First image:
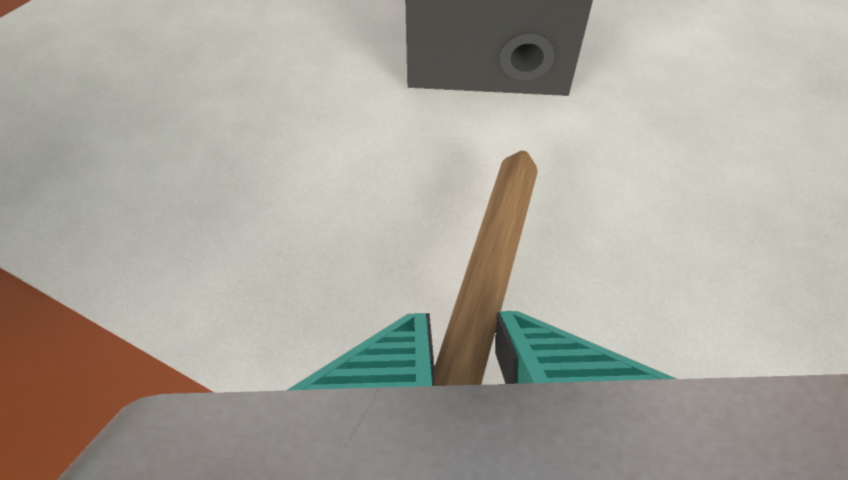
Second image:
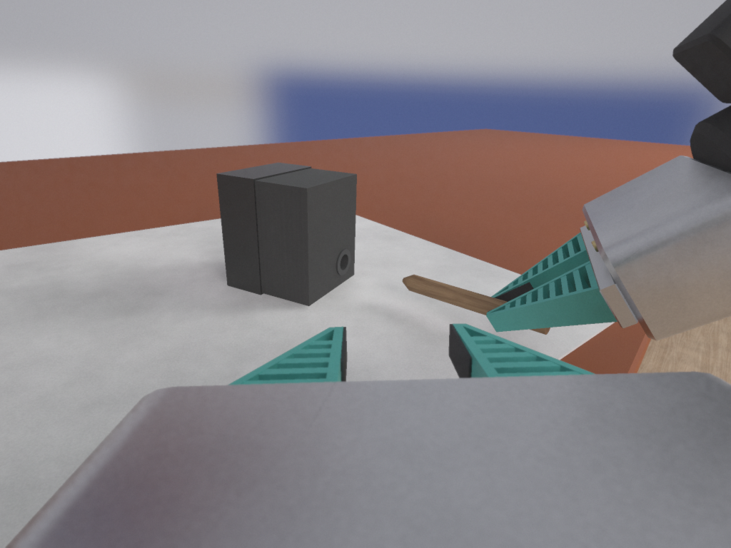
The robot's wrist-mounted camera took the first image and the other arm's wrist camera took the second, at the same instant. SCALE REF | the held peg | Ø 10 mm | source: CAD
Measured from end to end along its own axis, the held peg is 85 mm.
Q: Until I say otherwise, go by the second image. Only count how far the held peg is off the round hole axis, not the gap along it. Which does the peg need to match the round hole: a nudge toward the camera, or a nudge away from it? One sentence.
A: It needs a nudge away from the camera.
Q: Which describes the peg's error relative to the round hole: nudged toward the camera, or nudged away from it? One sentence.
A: It's nudged toward the camera.
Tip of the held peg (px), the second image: [403, 280]
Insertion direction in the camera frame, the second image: [-0.89, -0.20, 0.40]
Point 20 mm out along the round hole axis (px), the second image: [372, 268]
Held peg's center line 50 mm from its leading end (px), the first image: [479, 300]
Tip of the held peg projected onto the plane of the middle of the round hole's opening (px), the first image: [519, 62]
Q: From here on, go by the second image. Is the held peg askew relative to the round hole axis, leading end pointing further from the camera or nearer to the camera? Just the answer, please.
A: Further
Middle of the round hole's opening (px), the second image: [344, 262]
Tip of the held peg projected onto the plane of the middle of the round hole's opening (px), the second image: [342, 266]
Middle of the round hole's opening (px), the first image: [527, 57]
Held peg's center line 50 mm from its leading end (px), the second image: [481, 304]
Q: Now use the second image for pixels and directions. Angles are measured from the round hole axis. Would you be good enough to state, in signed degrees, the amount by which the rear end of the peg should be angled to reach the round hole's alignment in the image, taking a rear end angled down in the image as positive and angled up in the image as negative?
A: -4°
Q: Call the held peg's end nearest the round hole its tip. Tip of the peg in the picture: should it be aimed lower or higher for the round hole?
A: lower
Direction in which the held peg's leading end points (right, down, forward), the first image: [0.30, -0.74, 0.61]
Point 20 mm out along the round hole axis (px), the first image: [529, 98]
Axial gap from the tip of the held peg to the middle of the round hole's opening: 42.1 mm
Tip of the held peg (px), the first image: [523, 154]
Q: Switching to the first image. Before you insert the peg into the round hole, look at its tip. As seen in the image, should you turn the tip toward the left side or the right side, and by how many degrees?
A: The left side, 12 degrees
